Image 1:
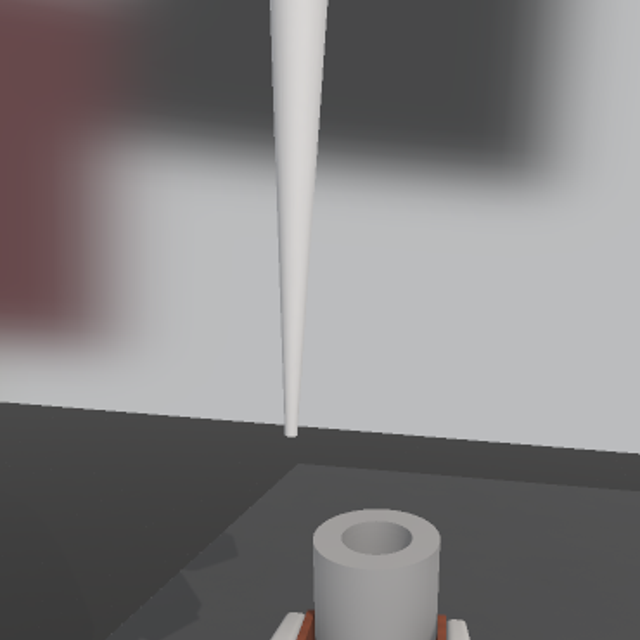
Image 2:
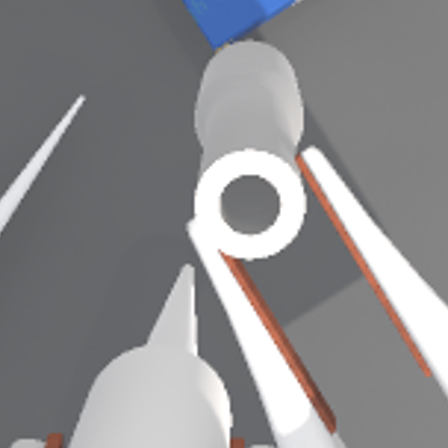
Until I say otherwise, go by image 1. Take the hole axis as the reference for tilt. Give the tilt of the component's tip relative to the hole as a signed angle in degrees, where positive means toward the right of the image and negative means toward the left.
-3°
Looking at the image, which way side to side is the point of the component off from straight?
Left
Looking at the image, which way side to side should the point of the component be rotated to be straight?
Right
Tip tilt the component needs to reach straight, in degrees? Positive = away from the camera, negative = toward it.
+3°
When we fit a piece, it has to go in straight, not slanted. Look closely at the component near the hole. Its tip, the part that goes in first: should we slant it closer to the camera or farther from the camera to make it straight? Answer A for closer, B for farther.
B
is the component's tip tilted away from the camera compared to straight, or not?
no
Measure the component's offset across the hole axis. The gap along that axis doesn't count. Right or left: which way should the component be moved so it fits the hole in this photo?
right
